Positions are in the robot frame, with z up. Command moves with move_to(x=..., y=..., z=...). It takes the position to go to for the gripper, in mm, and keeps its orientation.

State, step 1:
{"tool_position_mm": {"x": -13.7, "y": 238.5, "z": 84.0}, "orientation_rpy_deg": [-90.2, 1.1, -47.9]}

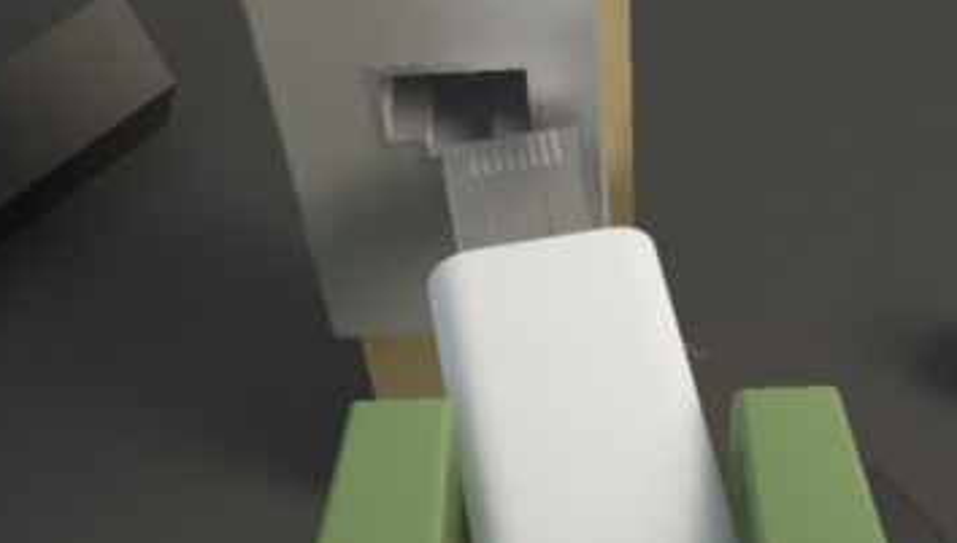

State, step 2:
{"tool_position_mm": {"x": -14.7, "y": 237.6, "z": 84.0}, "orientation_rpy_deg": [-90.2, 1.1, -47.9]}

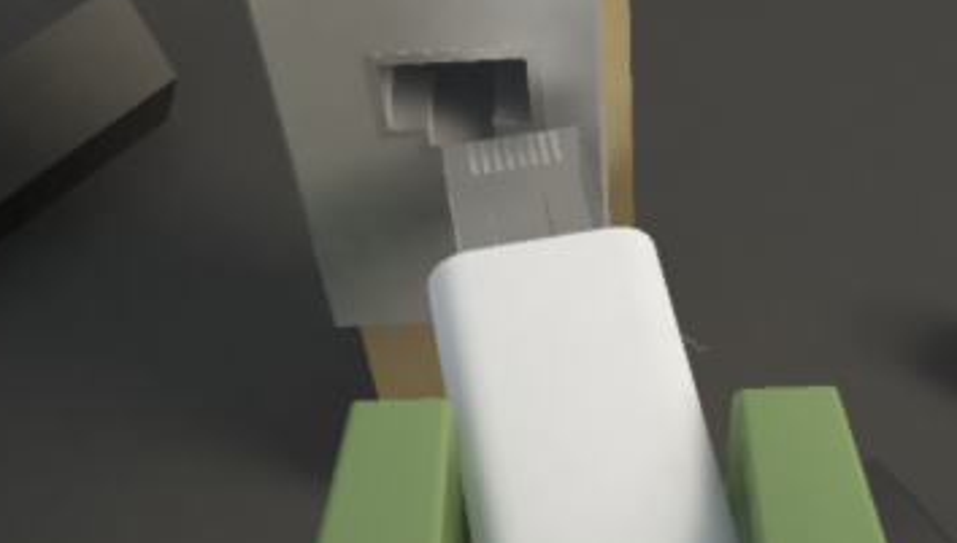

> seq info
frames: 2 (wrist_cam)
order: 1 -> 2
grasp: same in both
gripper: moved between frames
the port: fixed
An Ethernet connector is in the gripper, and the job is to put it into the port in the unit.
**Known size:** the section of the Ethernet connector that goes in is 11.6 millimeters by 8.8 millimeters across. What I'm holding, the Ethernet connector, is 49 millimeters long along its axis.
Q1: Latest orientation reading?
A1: [-90.2, 1.1, -47.9]
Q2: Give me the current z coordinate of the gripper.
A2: 84.0 mm
